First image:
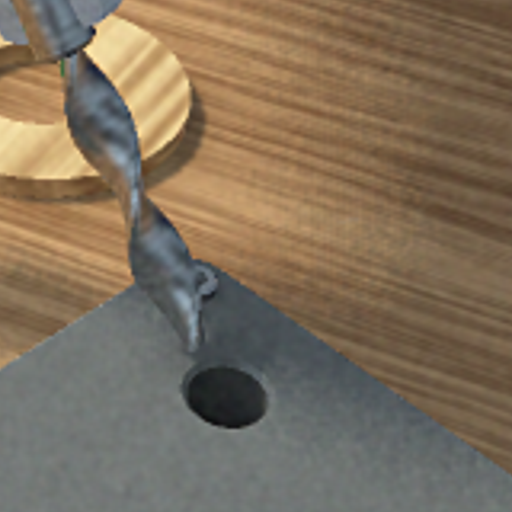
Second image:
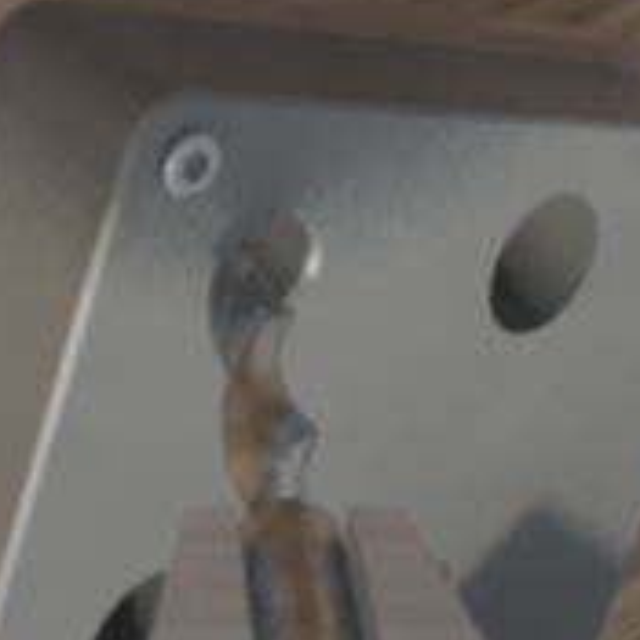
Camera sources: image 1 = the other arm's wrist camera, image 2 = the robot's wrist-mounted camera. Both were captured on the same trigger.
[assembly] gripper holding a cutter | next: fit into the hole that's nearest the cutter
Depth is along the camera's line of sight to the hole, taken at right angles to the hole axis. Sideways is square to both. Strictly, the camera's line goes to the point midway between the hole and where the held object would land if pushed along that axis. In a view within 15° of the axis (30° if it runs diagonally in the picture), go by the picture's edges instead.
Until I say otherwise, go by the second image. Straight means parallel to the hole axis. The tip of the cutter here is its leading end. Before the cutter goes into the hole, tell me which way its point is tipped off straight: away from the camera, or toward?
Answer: Away
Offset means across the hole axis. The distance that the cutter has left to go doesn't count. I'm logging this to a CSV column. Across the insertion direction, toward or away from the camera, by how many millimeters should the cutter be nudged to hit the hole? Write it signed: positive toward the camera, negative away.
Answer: -6
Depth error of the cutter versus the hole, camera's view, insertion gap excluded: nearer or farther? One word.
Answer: nearer
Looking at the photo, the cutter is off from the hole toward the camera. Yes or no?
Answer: Yes
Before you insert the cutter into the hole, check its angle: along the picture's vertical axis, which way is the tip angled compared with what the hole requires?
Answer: Up
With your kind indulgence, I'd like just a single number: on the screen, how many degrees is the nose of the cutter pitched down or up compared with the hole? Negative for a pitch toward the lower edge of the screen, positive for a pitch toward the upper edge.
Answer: +19°
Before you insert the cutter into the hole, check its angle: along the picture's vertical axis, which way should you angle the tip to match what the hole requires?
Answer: Down
